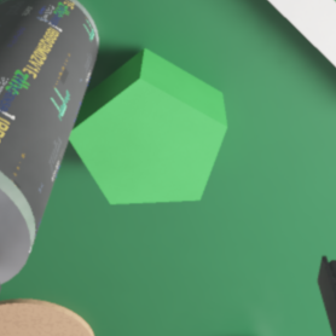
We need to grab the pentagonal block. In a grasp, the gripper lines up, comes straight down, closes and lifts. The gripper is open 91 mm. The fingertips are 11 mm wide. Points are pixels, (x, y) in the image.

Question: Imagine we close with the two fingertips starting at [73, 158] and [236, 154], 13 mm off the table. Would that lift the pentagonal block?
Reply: Yes.
